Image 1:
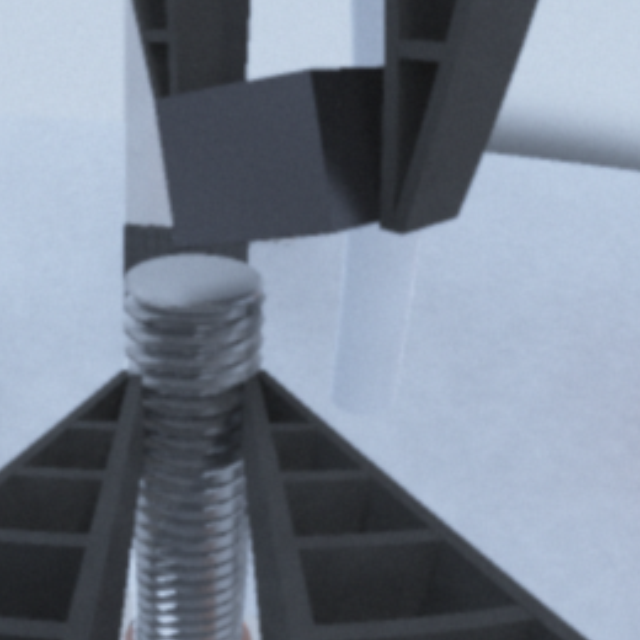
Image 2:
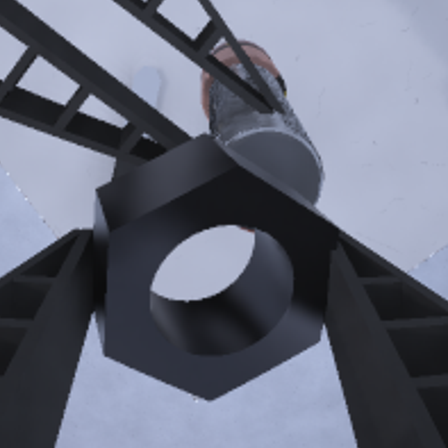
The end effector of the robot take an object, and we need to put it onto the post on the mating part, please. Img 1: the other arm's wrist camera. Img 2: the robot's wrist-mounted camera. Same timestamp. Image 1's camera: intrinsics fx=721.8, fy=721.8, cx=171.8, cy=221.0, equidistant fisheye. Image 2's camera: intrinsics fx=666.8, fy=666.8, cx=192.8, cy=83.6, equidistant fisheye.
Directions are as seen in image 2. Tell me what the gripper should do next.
Swing the object's rear end 15° left, pivoting on its leading end. Move the object 15.4 mm right and 7.3 mm toward the camera. Then push it straight on.
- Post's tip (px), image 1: (194, 276)
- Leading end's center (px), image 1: (300, 223)
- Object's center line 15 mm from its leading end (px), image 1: (285, 125)
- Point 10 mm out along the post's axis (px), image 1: (194, 217)
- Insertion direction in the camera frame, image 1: [0.00, 0.96, 0.27]
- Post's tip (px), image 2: (267, 182)
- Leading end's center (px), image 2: (193, 244)
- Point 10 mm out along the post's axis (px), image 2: (271, 200)
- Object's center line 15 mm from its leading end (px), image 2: (214, 279)
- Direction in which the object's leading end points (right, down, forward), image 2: [-0.24, -0.18, 0.95]
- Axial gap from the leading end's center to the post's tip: 10.8 mm
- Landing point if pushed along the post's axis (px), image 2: (194, 223)
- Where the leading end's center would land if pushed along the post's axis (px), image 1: (296, 289)
